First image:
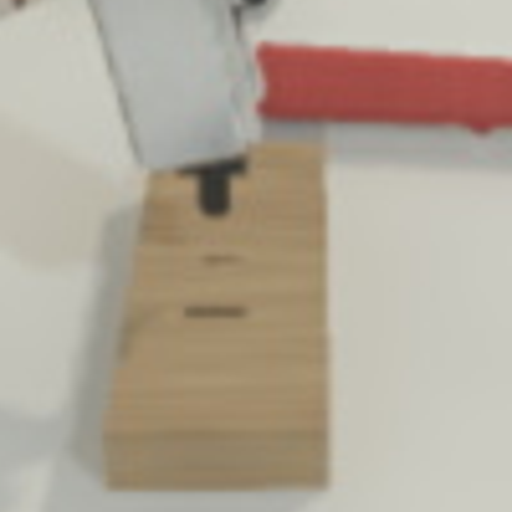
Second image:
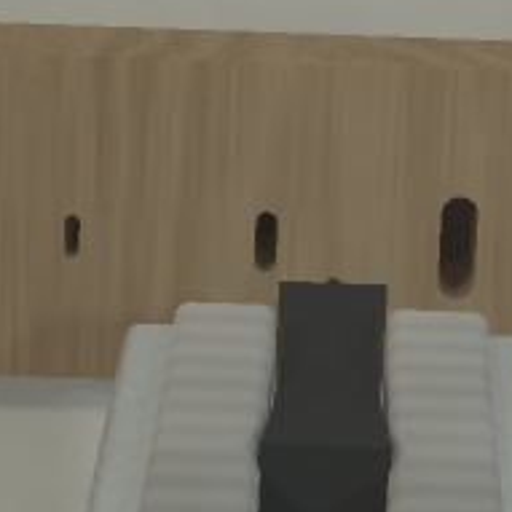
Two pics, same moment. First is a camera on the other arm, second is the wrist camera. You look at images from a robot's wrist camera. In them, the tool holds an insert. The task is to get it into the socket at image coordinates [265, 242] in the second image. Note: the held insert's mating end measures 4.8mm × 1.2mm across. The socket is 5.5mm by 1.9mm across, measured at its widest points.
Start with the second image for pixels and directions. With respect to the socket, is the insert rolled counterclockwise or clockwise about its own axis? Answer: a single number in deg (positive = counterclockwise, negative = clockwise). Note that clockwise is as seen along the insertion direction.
0
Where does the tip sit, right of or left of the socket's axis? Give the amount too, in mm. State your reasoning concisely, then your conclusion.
Tip at [332, 297], socket at [265, 242]
Gap along the axis ≈ 9.9 mm
Pushed straight in, it lands at [335, 244]
Its miss has a component of 69.4 px right
Scale that way ≈ 11.62 px/mm
Offset = 69.4 / 11.62 = 6.0 mm
Answer: Right, 6.0 mm
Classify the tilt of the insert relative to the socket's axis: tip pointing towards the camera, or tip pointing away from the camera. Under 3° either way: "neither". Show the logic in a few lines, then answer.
Tip at [332, 297]
20 mm back along its center line: [326, 432]
If it were straight, that would be at [326, 432]
The difference has a component of 0.0 px away from the camera
At about 13.94 px/mm, that's 0.0 / 13.94 = 0.0 mm
Its back end leans asin(0.0 / 20) = 0° that way
Answer: neither
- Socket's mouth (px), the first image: [219, 259]
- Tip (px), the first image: [215, 216]
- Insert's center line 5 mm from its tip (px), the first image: [214, 184]
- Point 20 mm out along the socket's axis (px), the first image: [214, 133]
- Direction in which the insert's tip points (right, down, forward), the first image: [0.04, 0.86, 0.50]
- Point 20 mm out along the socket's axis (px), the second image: [248, 357]
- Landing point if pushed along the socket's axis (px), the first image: [218, 278]
